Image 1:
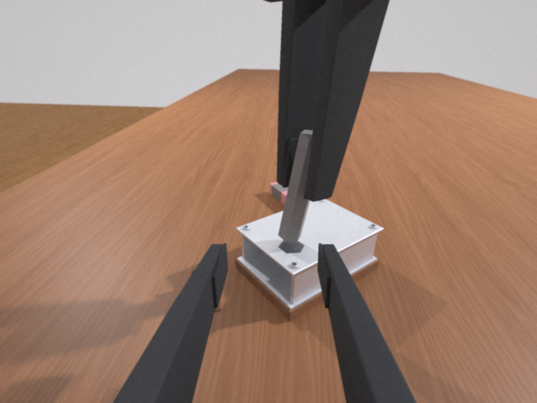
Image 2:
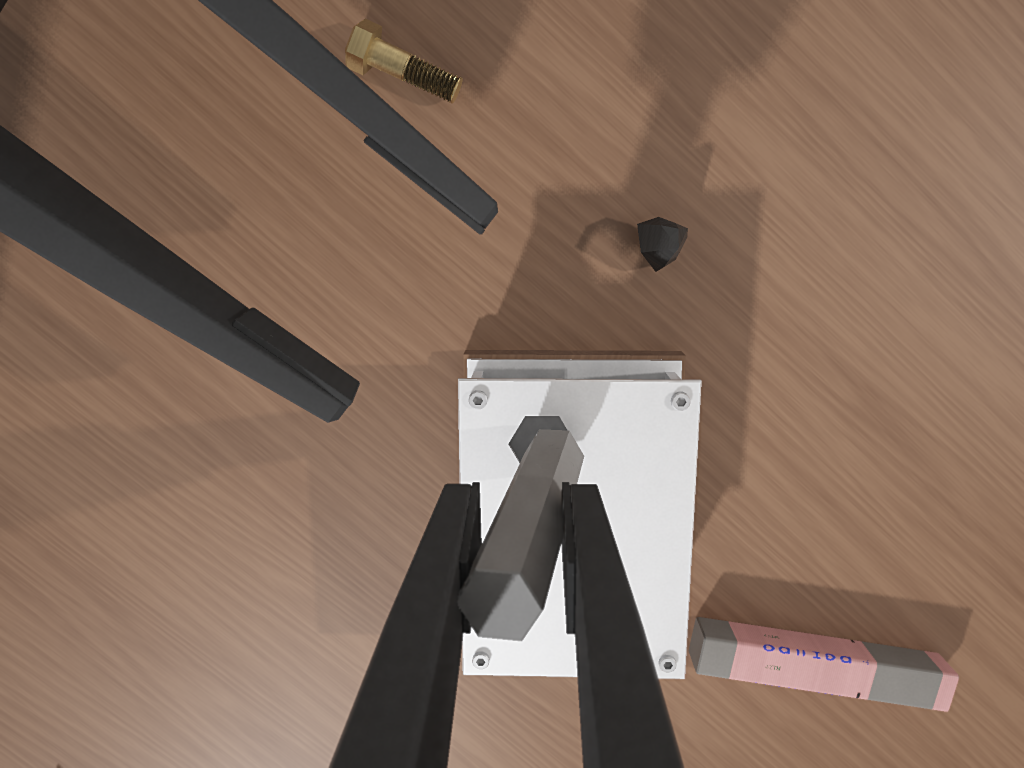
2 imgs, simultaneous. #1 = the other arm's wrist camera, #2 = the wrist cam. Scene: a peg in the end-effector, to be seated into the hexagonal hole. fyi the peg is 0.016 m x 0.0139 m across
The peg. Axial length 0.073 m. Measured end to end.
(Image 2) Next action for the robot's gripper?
Swing the peg's rear end 9° right and 3° closer to the camera, pivoting on its tip. Shift the peg 3.3 mm left and 0.9 mm closer to the camera. Then push it straight in.

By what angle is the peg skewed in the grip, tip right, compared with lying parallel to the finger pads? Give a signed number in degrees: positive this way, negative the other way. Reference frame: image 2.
9
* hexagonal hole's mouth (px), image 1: x=291, y=246
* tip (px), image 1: x=289, y=235
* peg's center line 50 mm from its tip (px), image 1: x=304, y=171
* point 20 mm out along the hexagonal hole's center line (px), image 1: x=292, y=220
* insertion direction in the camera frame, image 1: [-0.01, 0.89, 0.46]
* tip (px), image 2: x=554, y=454
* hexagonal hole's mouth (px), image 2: x=541, y=444
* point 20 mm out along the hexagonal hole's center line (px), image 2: x=542, y=468
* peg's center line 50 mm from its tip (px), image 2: x=521, y=543
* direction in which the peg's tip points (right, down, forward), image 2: [0.19, -0.28, 0.94]
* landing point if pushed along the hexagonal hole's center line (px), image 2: x=554, y=447
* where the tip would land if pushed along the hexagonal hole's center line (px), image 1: x=289, y=243
